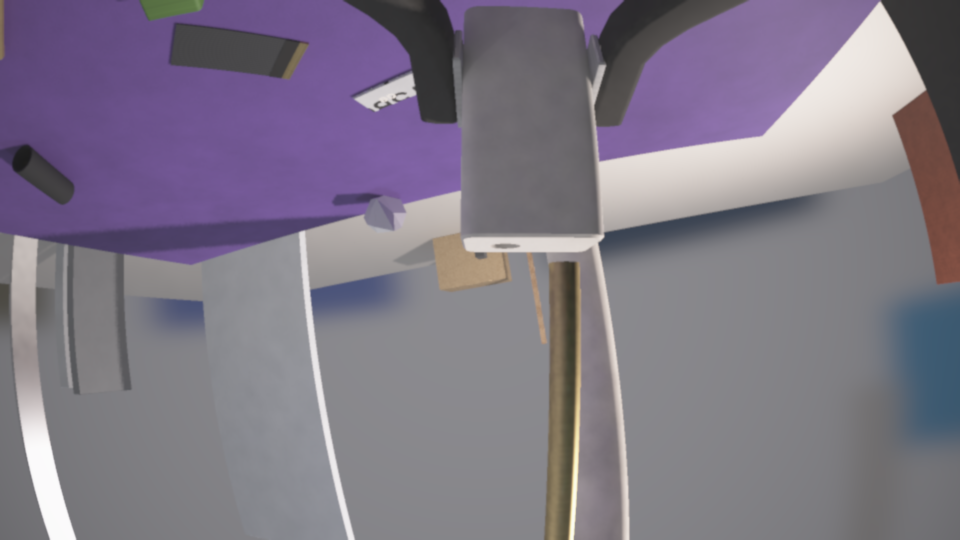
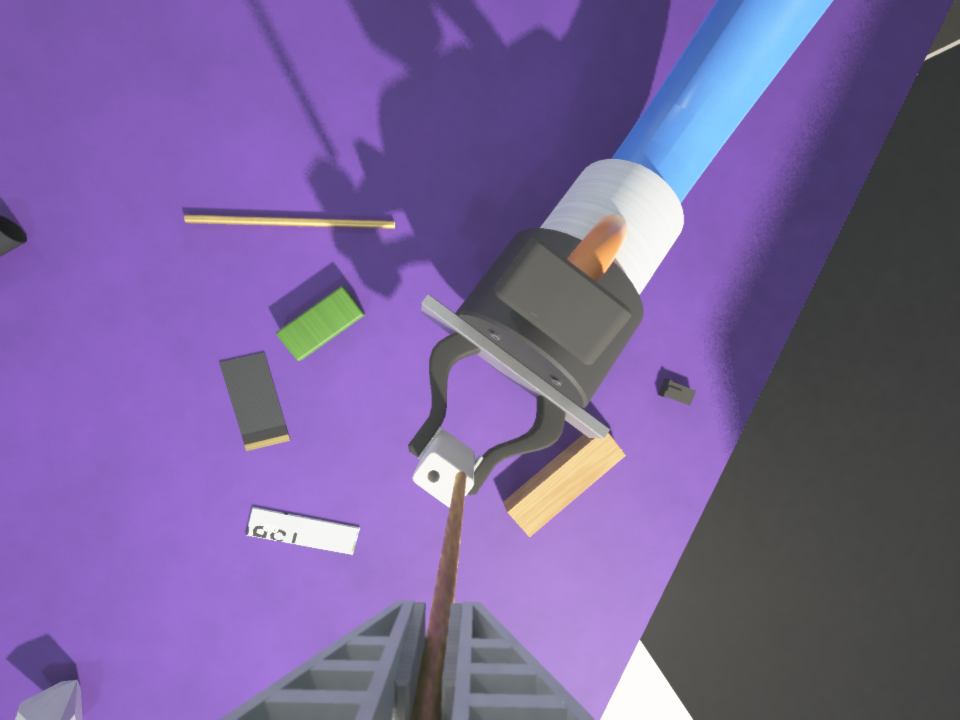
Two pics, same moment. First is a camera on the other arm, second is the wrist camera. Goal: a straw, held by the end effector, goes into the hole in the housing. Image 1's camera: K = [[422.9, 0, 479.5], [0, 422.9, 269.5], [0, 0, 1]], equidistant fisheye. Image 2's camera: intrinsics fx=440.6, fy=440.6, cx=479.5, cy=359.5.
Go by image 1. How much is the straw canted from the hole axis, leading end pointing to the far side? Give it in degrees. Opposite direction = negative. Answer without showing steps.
0.0

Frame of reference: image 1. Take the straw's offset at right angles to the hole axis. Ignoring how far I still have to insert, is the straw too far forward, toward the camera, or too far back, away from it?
It's too far forward.

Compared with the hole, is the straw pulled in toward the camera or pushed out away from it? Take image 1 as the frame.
Pulled in

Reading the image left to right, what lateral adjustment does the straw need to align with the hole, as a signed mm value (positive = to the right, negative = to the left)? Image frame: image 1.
-9.1 mm
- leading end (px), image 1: (564,263)
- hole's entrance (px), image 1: (504,246)
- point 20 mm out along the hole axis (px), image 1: (505,369)
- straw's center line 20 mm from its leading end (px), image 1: (564,399)
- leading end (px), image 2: (460,477)
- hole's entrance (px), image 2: (433,476)
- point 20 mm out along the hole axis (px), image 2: (427,494)
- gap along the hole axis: 3.7 mm
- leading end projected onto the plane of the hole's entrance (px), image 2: (461,474)
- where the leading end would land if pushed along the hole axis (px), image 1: (563,238)

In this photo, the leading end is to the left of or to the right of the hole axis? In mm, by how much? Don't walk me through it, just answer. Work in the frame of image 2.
10.6 mm right

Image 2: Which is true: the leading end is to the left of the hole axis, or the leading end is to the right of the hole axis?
right

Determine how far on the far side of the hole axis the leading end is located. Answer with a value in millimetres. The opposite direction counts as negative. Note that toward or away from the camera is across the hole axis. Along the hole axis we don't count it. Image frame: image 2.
-3.5
